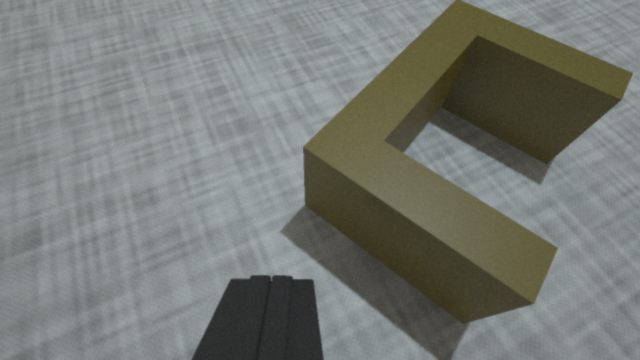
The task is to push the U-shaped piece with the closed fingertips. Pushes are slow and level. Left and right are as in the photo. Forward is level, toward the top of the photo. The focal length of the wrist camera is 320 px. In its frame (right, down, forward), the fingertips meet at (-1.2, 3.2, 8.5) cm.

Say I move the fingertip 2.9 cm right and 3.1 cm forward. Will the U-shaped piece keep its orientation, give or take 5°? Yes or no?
Yes
